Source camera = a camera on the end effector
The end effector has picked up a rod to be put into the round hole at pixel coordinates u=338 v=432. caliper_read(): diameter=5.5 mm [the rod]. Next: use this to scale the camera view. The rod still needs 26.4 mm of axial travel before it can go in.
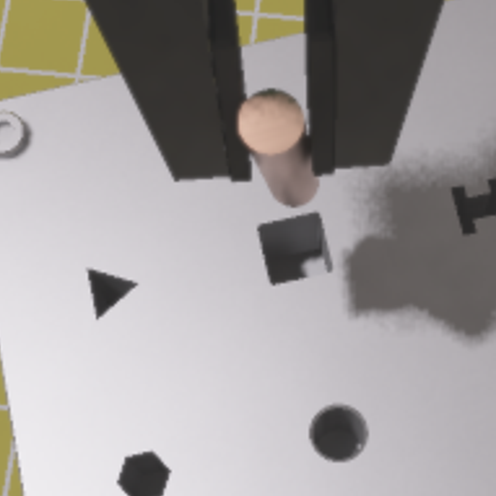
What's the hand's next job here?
Swing the rod's back end 11.6 deg up in the image, pivoting on its tip. Shift the rod 4.4 mm right and 22.8 mm down in the image. Then slide it straight in.
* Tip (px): (294, 182)
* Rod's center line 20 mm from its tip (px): (283, 154)
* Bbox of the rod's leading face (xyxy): [269, 157, 319, 207]
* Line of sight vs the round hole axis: 9.6 deg
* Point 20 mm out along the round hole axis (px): (338, 401)
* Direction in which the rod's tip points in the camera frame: [0.08, 0.09, 0.99]
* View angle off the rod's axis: 8.2 deg
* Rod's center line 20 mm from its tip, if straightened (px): (287, 112)
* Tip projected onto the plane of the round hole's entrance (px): (300, 252)
